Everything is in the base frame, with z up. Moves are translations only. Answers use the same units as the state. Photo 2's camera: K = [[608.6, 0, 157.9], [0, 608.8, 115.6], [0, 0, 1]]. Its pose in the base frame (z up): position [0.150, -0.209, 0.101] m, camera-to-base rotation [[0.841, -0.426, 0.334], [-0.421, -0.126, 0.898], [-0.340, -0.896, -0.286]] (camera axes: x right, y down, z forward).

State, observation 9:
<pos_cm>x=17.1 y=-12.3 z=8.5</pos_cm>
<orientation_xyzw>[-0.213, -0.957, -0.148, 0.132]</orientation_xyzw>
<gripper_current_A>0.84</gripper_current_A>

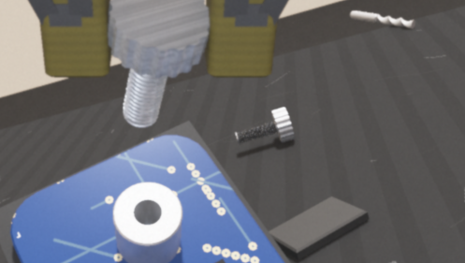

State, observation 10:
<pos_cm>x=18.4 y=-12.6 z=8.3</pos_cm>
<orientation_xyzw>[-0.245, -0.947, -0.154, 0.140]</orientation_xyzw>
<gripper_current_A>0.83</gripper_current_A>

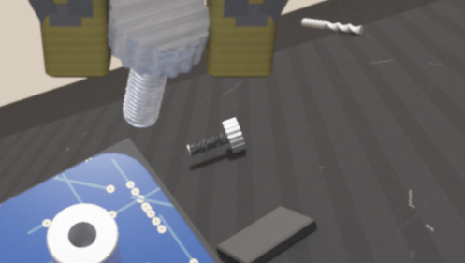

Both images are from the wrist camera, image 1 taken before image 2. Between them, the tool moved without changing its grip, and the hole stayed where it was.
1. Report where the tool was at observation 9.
x=17.1 y=-12.3 z=8.5
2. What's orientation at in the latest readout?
[-0.245, -0.947, -0.154, 0.140]
